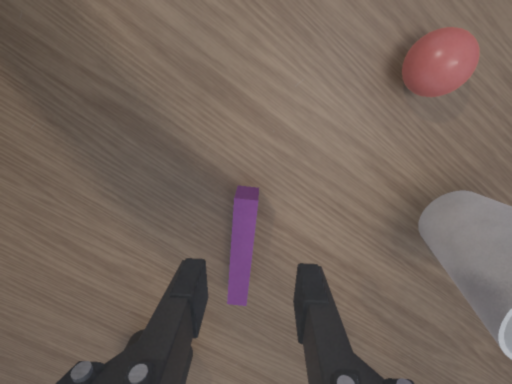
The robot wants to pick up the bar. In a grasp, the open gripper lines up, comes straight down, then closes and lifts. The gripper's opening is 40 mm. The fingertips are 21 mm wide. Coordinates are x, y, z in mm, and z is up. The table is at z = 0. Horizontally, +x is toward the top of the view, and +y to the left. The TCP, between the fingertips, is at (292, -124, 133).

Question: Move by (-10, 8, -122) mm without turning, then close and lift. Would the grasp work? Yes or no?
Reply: Yes

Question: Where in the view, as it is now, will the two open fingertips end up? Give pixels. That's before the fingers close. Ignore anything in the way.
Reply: (228, 189) and (271, 191)
